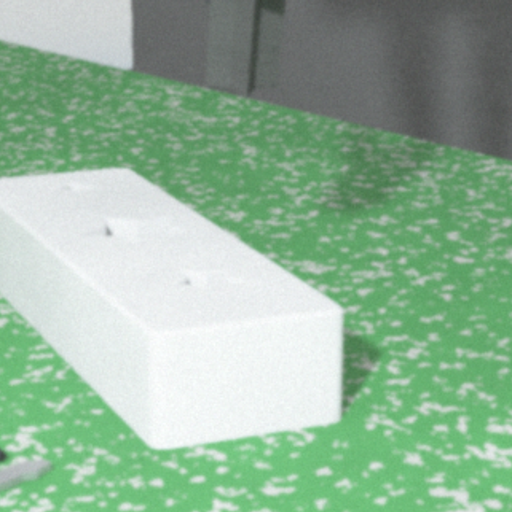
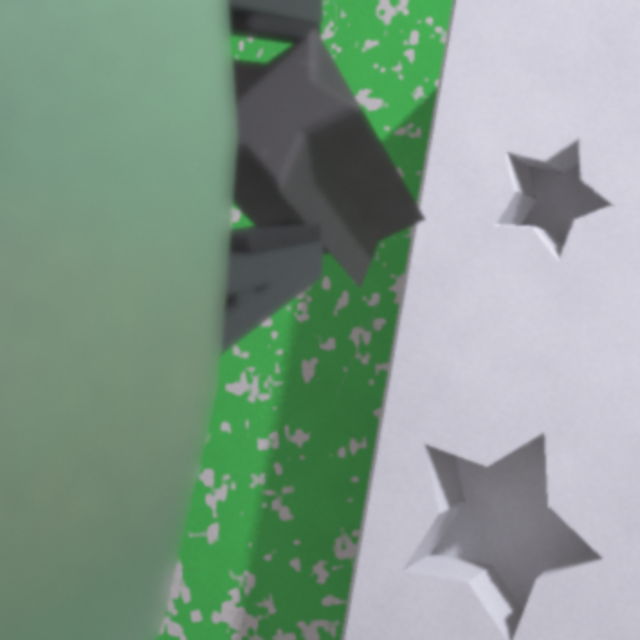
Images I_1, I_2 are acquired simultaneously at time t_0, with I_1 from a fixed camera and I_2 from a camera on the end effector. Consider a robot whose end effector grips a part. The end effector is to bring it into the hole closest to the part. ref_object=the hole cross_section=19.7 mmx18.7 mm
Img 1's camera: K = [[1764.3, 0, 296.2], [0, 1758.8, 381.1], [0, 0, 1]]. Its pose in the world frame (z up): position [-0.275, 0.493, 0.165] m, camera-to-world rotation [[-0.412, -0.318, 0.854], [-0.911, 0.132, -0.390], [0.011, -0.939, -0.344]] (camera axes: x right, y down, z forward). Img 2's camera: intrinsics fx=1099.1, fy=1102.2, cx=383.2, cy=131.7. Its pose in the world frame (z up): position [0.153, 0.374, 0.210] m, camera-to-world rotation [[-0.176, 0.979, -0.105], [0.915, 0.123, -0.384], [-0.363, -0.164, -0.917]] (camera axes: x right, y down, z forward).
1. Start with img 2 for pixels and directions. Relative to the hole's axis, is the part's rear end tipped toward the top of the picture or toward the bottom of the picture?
Up
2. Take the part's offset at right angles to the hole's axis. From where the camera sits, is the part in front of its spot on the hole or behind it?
behind
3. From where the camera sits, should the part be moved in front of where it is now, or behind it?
in front
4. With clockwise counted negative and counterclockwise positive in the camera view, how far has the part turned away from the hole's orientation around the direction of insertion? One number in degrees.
+7°
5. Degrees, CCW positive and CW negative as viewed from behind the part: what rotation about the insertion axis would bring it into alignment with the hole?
-7°
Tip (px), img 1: (238, 82)
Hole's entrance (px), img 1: (207, 279)
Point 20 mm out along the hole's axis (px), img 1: (206, 205)
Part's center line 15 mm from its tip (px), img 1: (243, 30)
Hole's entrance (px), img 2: (549, 195)
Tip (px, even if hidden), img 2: (351, 217)
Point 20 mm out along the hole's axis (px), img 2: (519, 181)
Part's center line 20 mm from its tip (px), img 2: (302, 150)
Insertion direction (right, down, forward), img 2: [0.36, 0.16, 0.92]
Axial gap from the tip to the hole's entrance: 49 mm
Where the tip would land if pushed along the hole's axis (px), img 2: (464, 244)
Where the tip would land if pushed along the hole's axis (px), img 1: (238, 263)
